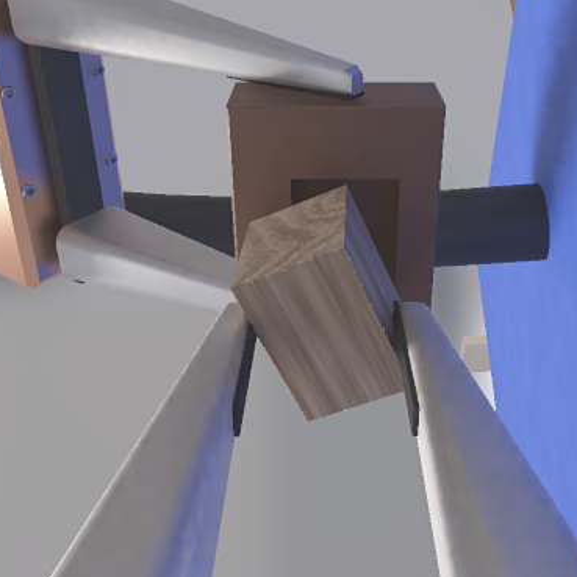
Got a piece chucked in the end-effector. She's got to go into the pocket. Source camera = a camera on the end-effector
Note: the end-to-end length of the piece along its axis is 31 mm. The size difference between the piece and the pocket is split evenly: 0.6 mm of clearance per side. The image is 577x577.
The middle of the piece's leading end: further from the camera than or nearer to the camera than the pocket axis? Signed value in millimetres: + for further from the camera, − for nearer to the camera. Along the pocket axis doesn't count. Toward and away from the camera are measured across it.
1.7
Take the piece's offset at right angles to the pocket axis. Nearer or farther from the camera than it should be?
farther
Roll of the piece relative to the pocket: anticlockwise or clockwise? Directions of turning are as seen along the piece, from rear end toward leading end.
anticlockwise
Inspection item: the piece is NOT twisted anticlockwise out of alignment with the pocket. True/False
False
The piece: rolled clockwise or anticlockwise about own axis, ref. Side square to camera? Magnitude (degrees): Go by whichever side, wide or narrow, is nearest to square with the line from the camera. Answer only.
28° anticlockwise
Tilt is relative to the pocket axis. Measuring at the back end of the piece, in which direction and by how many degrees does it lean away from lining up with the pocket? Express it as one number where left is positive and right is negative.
+2°
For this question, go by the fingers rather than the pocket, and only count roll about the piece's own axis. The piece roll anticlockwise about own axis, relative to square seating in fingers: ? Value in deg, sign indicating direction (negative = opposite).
24
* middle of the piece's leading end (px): (329, 266)
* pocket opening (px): (344, 249)
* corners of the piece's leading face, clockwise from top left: (249, 222), (346, 184), (405, 309), (314, 340)
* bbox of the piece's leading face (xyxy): [249, 184, 405, 340]
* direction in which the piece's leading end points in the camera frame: [0.04, -0.44, 0.90]
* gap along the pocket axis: 5.9 mm
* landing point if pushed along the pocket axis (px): (329, 255)
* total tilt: 2°
